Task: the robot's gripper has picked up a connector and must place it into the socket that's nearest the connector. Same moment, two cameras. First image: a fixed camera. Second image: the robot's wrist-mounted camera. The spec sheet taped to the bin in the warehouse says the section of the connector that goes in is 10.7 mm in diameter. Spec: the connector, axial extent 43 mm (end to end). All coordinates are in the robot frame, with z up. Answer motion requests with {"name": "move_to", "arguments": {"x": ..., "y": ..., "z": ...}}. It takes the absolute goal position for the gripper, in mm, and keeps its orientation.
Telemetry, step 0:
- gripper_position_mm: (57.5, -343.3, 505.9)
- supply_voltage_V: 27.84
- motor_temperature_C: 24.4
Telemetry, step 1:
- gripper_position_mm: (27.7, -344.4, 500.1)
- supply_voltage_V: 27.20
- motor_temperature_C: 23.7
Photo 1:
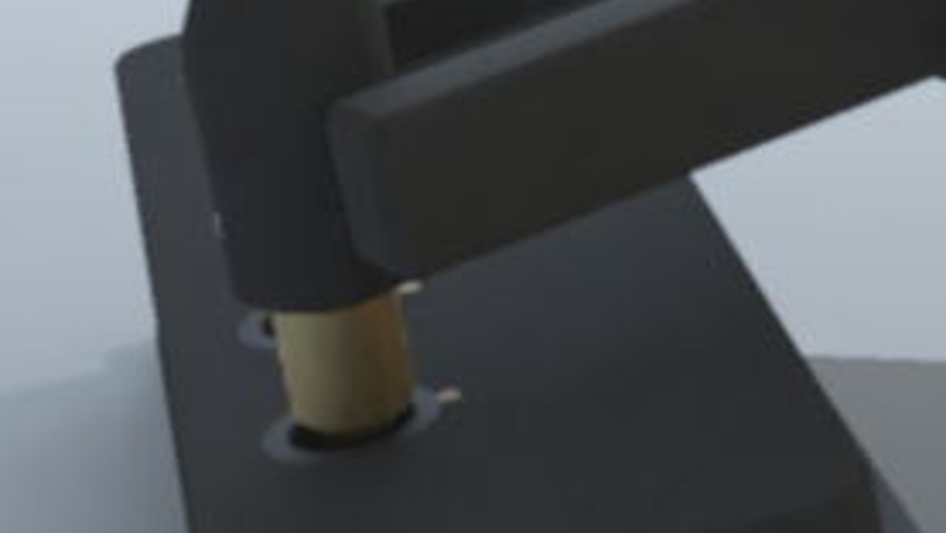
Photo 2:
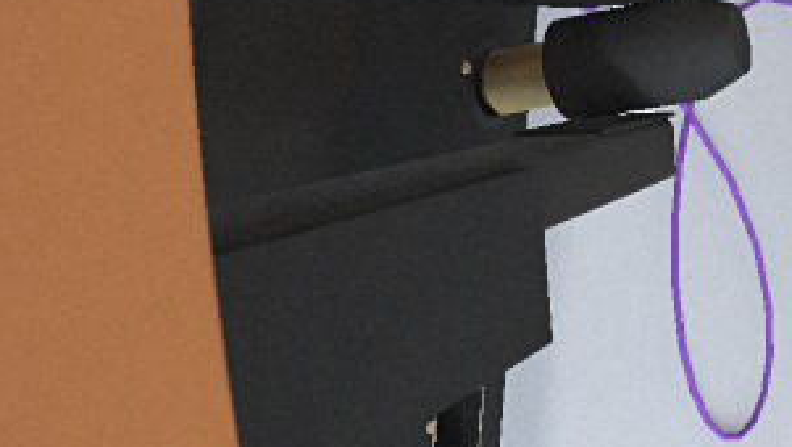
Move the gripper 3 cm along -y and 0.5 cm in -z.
{"name": "move_to", "arguments": {"x": 27.7, "y": -374.4, "z": 495.1}}
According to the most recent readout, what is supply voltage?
27.20 V
